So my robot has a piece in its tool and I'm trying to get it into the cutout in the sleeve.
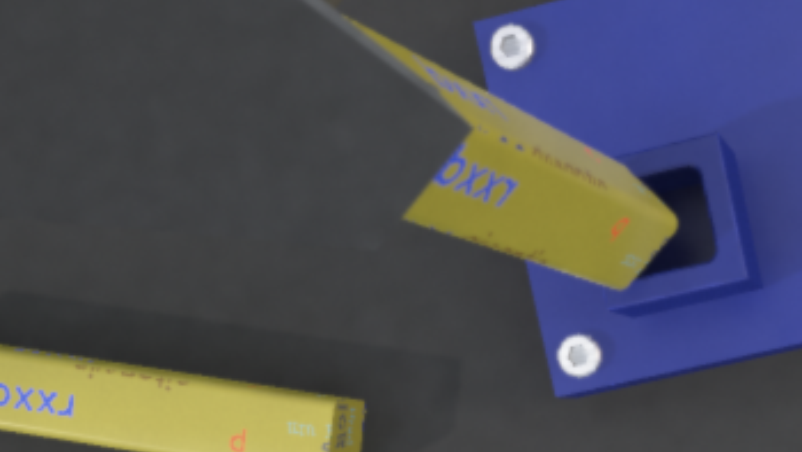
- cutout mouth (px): [661, 221]
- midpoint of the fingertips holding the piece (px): [344, 100]
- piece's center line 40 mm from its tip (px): [485, 169]
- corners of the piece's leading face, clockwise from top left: [618, 159], [682, 223], [620, 295], [557, 231]
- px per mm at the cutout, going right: 6.9
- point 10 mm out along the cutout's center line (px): [647, 213]
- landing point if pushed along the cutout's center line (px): [621, 228]
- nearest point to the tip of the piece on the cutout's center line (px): [658, 220]
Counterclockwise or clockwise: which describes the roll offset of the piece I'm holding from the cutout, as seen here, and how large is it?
Counterclockwise, 34°.
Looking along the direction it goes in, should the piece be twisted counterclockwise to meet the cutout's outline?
No.
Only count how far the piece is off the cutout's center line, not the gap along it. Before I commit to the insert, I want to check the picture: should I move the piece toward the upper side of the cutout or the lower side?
Move it toward the upper side in the picture.
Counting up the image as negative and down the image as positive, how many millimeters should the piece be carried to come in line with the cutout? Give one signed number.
-0.9 mm
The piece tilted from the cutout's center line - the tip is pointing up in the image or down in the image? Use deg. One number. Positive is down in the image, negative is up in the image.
+3
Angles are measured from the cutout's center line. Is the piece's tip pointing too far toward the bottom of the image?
Yes
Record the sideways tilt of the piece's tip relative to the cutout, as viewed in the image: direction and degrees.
Right, 11°
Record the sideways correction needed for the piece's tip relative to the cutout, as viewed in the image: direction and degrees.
Left, 11°
